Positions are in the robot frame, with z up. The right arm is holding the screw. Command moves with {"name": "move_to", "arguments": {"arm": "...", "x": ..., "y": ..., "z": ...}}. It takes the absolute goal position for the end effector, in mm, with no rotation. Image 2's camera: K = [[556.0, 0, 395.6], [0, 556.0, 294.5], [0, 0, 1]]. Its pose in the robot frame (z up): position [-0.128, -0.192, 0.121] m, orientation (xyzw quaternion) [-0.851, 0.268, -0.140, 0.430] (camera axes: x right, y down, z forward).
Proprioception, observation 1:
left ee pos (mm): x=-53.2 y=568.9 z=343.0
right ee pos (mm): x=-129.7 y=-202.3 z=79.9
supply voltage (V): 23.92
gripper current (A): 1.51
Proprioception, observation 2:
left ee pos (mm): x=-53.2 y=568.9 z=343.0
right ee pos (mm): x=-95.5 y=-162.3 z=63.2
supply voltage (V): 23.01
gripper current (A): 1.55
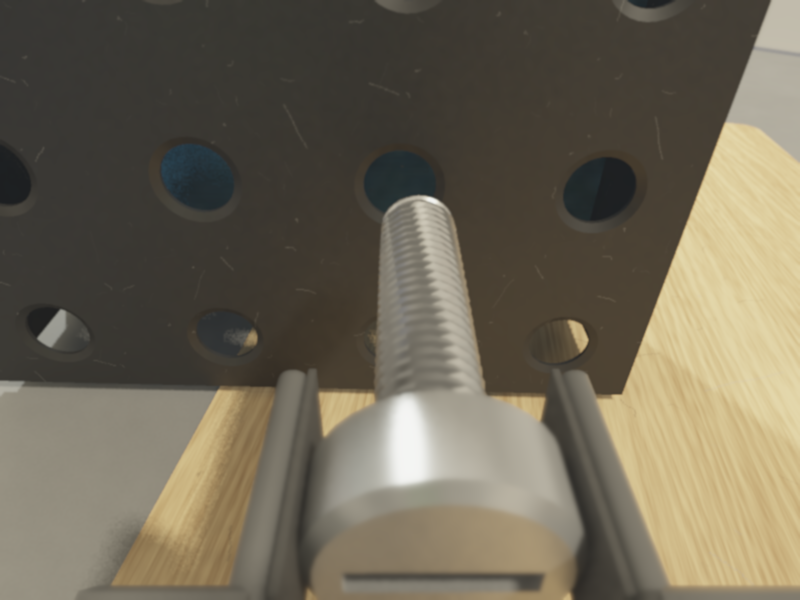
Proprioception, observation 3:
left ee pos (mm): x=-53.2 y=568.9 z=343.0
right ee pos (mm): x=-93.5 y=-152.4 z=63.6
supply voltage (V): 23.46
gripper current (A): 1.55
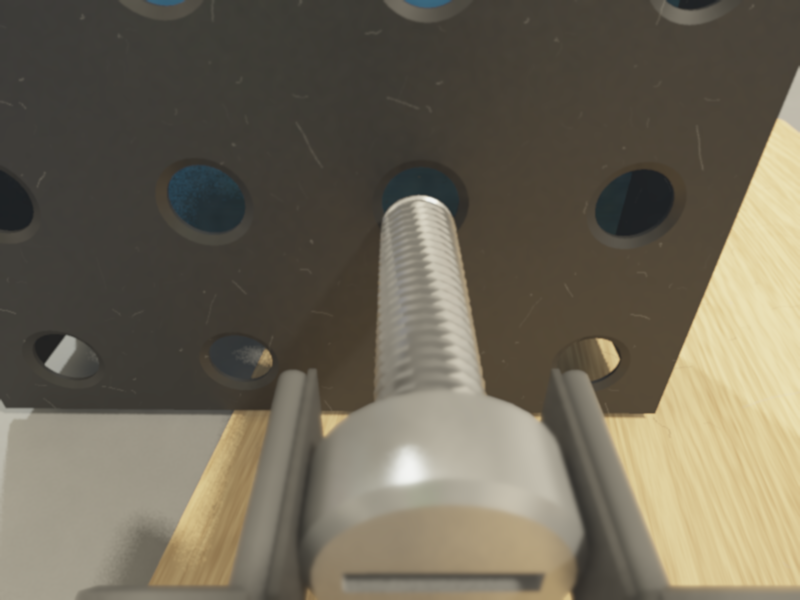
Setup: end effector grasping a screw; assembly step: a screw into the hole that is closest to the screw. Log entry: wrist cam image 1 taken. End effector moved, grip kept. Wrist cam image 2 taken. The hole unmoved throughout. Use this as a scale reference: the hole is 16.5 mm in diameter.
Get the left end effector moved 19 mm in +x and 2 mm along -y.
{"name": "move_to", "arguments": {"arm": "left", "x": -34.2, "y": 566.9, "z": 343.0}}
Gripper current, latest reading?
1.55 A
